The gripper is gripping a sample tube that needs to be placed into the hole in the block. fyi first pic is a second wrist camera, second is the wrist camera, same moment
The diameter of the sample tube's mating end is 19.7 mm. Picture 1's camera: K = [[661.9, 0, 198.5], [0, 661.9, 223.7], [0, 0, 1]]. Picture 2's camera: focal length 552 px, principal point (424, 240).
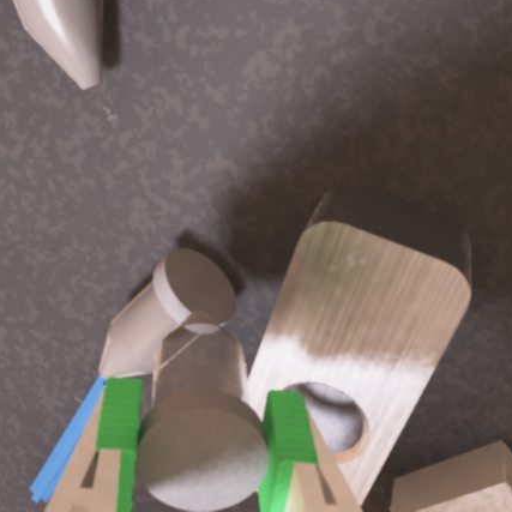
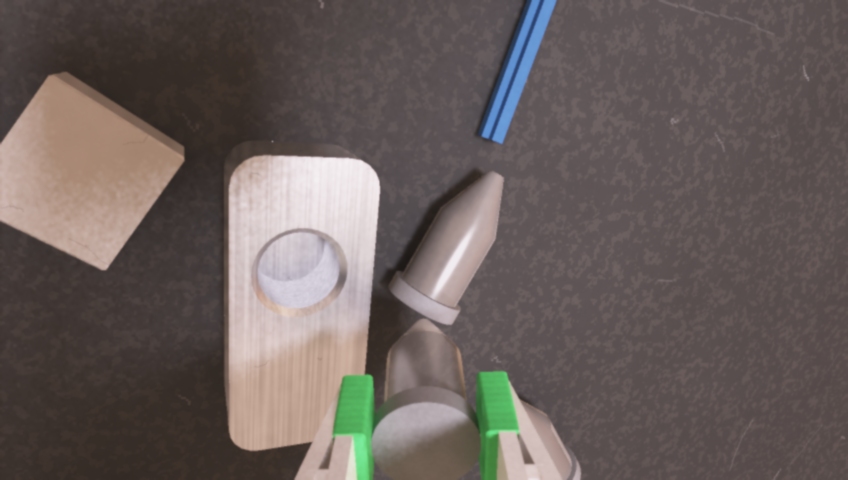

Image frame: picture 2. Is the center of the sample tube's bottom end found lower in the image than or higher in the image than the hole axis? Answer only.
Lower
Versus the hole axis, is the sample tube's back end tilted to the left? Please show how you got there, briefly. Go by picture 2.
Tip at (423, 325)
30 mm back along its center line: (424, 392)
If it were straight, that would be at (468, 380)
The difference has a component of 41.5 px to the left
At about 3.85 px/mm, that's 41.5 / 3.85 = 10.8 mm
Its back end leans asin(10.8 / 30) = 21° that way, so its tip points to the right
Answer: Yes
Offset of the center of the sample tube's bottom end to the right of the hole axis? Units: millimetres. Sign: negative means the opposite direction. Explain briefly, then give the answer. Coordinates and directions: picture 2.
Tip at (423, 325), hole at (300, 273)
Gap along the axis ≈ 2.6 mm
Pushed straight in, it lands at (420, 322)
Its miss has a component of 117.7 px to the right
Scale that way ≈ 3.5 px/mm
Offset = 117.7 / 3.5 = 33.6 mm
Answer: 33.6
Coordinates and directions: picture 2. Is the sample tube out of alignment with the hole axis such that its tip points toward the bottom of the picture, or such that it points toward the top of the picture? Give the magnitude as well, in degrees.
Up, 4°
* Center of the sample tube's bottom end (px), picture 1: (198, 319)
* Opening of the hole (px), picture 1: (318, 424)
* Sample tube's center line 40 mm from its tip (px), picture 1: (201, 432)
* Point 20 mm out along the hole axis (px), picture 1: (300, 482)
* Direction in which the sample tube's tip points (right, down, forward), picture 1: [-0.01, -0.40, 0.92]
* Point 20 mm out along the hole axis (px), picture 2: (316, 305)
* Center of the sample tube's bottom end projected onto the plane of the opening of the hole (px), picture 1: (202, 313)
